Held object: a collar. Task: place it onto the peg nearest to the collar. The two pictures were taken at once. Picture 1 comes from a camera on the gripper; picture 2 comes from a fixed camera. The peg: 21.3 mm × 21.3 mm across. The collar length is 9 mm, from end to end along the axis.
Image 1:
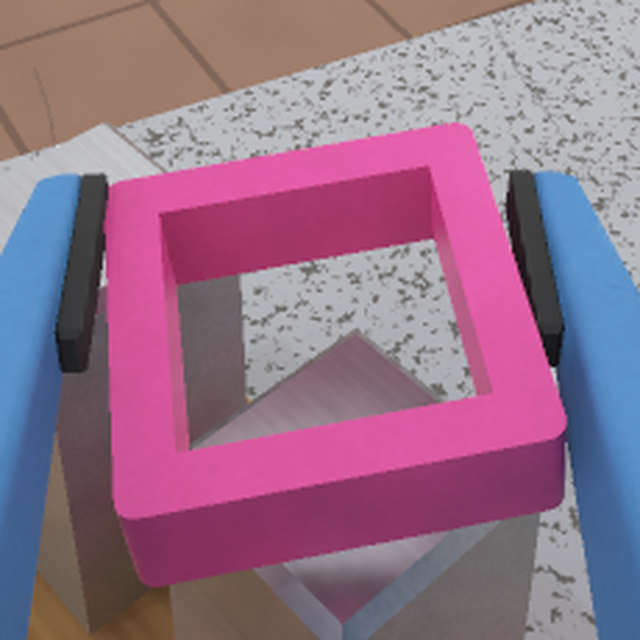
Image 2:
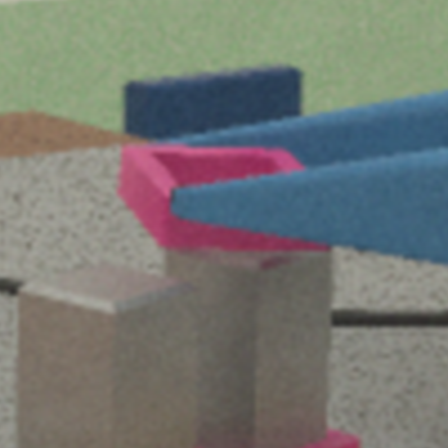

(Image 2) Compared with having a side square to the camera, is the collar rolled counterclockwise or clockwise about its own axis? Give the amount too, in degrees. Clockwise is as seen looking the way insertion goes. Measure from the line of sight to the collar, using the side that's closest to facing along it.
counterclockwise, 19.2°
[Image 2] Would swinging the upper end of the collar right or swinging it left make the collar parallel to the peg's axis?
left
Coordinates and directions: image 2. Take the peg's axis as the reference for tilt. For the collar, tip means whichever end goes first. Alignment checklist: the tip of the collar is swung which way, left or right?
left
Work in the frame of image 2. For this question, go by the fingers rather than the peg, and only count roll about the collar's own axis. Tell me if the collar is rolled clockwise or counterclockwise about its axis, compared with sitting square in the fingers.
counterclockwise
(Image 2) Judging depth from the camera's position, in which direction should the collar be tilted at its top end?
Away from the camera's position
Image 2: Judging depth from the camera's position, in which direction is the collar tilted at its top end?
Toward the camera's position
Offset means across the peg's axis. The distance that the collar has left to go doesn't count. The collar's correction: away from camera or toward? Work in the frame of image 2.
Away from the camera.
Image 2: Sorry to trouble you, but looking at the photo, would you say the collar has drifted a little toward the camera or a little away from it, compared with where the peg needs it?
toward
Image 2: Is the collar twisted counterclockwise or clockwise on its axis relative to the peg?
clockwise
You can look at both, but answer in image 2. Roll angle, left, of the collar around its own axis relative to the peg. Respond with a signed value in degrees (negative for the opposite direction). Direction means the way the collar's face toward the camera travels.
33.8
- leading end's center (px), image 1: (324, 369)
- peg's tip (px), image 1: (349, 464)
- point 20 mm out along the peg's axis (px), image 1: (351, 278)
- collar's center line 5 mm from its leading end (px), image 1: (318, 329)
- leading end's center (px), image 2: (221, 221)
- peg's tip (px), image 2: (249, 243)
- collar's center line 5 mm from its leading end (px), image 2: (224, 194)
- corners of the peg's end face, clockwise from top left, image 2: (174, 243), (240, 226), (324, 243), (258, 261)
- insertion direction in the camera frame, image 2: [0.01, 0.96, 0.27]
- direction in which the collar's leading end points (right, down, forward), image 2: [-0.08, 0.93, 0.35]
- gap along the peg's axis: 4.5 mm
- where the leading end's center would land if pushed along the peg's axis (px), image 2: (220, 246)
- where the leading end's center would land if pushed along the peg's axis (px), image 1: (325, 407)
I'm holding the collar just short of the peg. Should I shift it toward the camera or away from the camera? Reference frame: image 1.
I should shift it toward the camera.
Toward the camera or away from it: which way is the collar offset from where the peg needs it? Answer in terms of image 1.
Away
